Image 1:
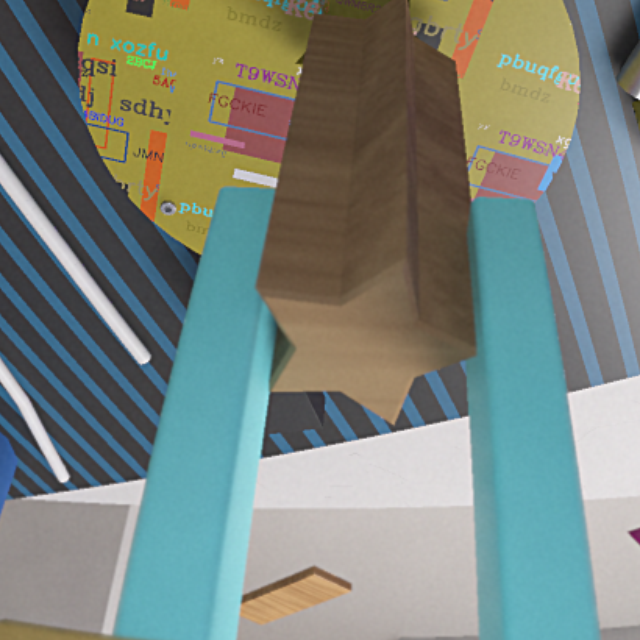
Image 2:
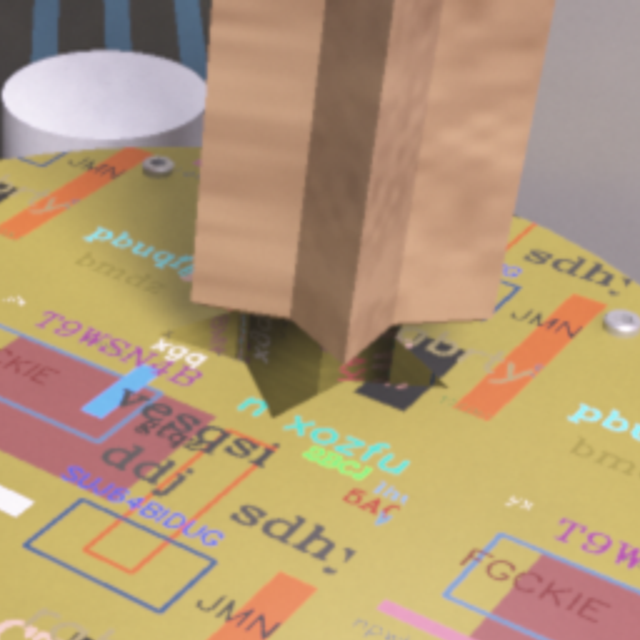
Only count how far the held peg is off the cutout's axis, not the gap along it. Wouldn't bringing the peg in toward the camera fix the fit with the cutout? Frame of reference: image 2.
No
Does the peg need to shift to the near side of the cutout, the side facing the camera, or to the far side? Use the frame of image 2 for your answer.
far
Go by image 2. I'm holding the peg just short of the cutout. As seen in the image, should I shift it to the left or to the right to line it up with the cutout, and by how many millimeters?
To the left, 2.6 mm
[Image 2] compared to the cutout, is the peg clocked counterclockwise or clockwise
counterclockwise
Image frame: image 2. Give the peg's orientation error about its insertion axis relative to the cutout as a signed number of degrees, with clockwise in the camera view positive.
-14°
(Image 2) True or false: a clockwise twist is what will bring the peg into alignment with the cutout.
True
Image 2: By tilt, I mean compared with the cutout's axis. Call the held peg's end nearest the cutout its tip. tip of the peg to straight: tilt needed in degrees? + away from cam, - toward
+2°
